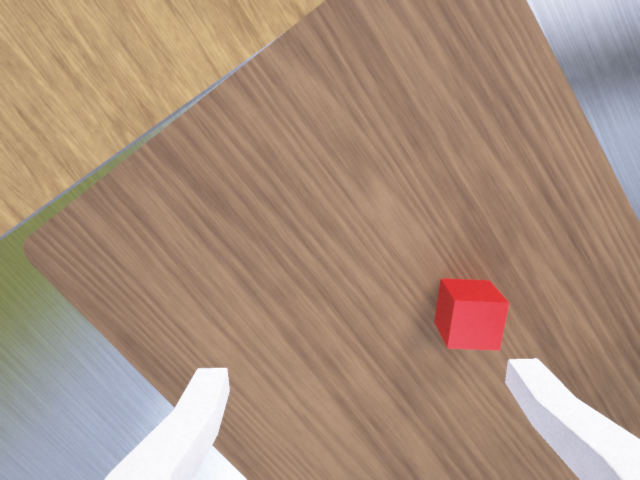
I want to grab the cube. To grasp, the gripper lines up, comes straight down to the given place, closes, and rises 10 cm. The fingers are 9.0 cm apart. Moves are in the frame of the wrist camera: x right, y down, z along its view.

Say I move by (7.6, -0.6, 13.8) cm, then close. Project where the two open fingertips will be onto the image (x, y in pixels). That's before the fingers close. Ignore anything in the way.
(394, 303) and (539, 299)

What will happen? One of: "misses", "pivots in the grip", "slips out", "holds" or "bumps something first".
holds

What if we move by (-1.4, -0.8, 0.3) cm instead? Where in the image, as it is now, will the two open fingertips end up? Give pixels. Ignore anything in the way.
(188, 352) and (461, 344)

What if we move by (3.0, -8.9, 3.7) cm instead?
(322, 130) and (545, 124)

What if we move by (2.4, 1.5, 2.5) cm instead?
(305, 399) and (543, 392)

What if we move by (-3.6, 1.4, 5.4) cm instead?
(171, 373) and (375, 367)
